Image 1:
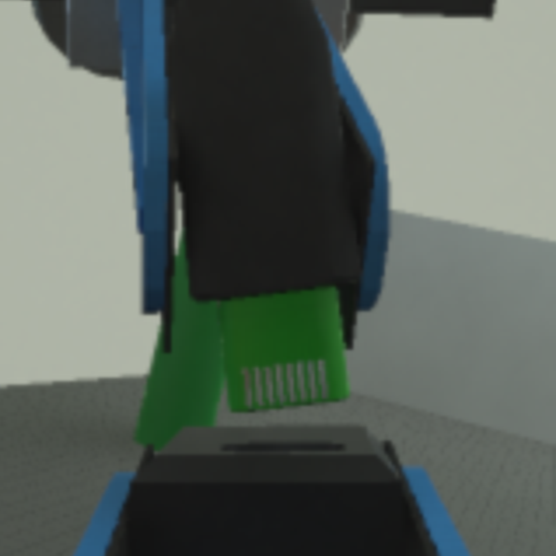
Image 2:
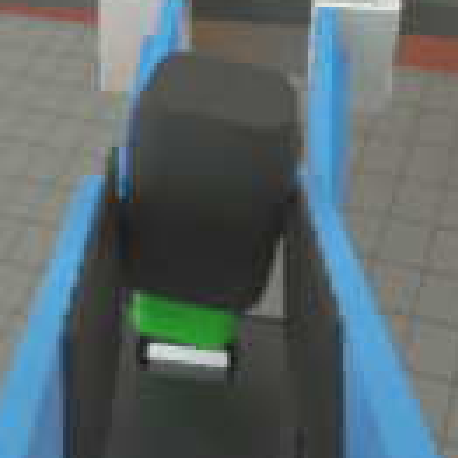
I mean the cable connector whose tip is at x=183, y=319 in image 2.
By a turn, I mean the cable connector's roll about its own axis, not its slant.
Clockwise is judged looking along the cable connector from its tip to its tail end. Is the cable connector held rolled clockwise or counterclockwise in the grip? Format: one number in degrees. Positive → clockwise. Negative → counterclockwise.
-12
